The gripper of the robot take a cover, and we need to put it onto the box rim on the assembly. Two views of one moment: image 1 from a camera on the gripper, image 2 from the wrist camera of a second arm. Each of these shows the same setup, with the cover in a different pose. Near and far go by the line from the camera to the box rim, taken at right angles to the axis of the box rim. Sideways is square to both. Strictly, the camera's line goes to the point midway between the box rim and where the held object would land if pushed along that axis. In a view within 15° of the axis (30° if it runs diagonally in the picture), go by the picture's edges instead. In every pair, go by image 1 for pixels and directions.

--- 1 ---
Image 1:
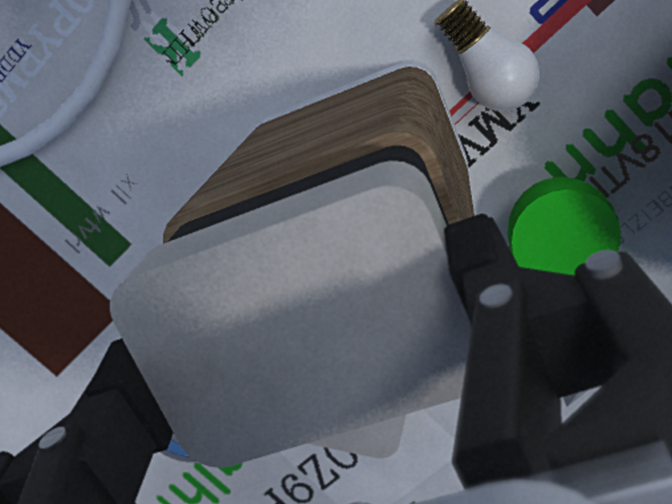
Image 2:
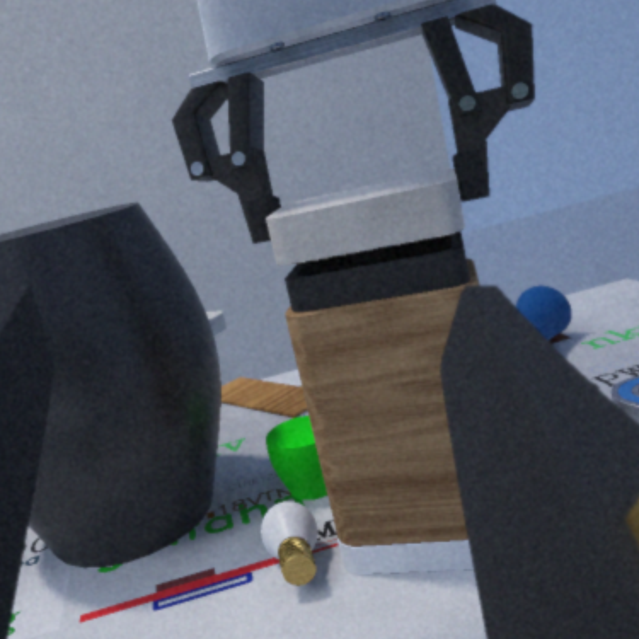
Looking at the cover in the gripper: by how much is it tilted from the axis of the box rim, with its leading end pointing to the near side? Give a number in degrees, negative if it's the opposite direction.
0
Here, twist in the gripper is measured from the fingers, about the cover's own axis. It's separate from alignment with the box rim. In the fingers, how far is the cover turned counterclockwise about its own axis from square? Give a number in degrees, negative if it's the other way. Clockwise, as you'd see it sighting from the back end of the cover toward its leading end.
0
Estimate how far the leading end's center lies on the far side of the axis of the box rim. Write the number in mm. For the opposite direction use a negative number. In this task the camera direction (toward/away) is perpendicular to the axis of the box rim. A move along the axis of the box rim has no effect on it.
0.0
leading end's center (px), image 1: (309, 299)
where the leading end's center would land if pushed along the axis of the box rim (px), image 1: (313, 288)

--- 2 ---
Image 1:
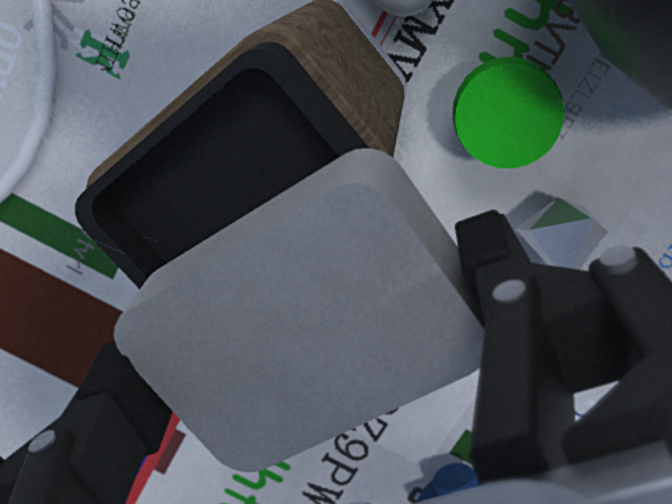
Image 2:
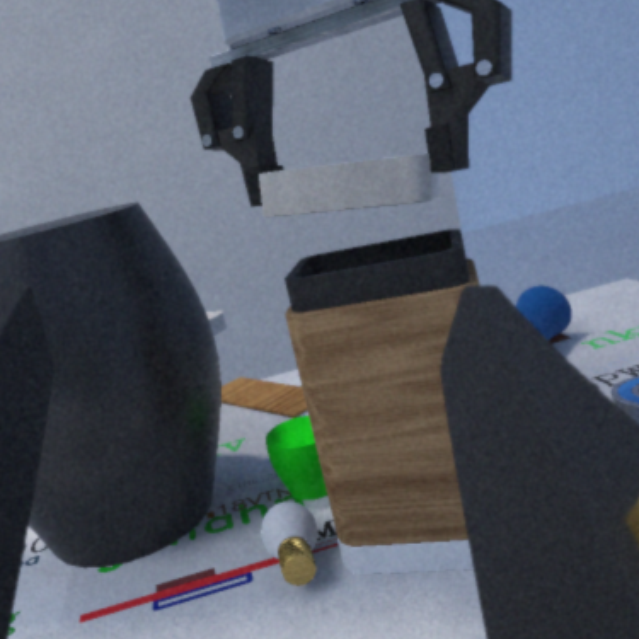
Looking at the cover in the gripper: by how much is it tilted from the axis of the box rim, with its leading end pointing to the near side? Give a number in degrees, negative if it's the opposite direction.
7
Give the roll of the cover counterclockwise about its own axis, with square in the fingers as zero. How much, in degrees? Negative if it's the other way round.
12
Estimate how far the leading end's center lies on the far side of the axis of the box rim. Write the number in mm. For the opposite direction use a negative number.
2.7
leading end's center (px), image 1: (310, 296)
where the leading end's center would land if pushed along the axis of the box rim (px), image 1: (321, 267)

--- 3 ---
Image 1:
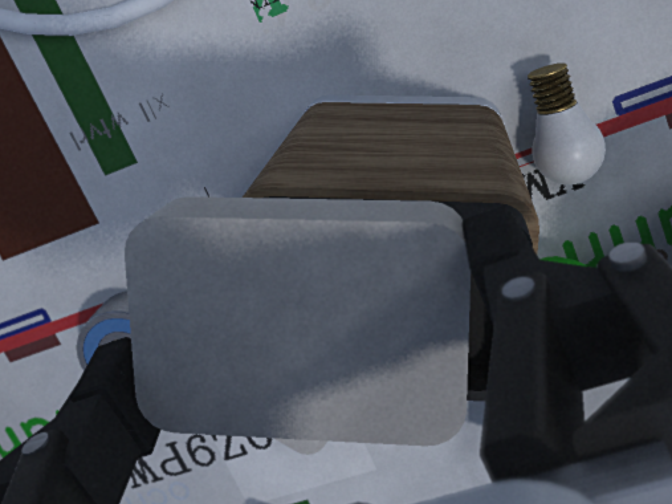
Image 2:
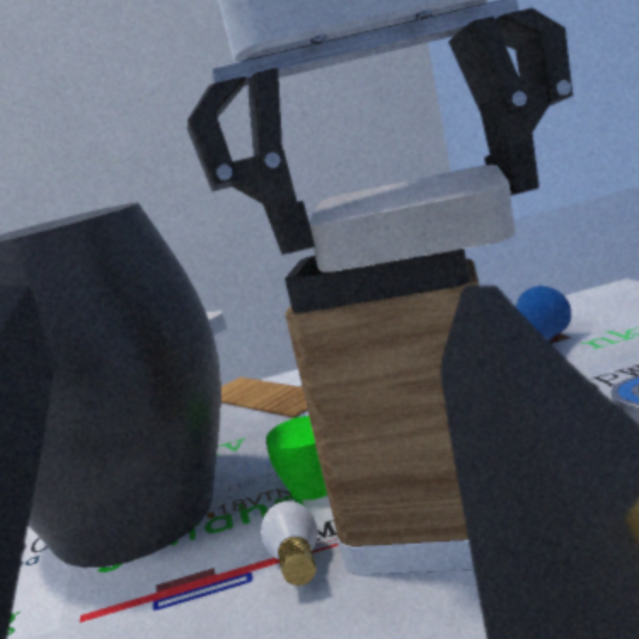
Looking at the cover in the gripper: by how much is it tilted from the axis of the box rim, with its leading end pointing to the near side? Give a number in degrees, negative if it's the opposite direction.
-5
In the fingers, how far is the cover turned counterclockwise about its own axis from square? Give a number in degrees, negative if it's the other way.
-22
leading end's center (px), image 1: (309, 302)
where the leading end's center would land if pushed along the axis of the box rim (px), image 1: (311, 296)

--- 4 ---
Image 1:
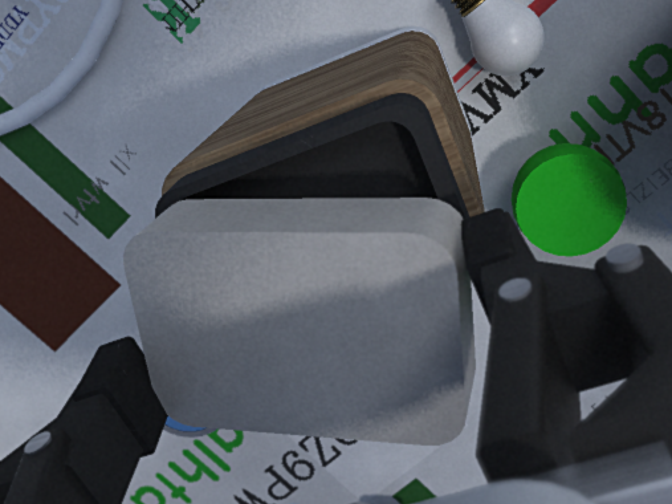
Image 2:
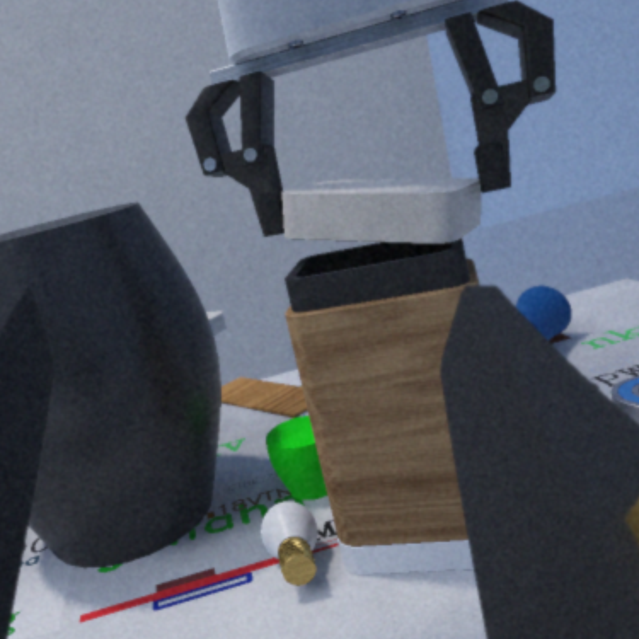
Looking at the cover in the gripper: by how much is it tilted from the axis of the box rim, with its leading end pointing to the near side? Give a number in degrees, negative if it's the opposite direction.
7
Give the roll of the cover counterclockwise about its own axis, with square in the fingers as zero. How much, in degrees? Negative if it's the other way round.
-17
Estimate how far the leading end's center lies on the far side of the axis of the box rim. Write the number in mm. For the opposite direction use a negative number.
9.0
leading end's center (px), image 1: (316, 297)
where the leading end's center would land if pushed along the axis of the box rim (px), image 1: (320, 285)
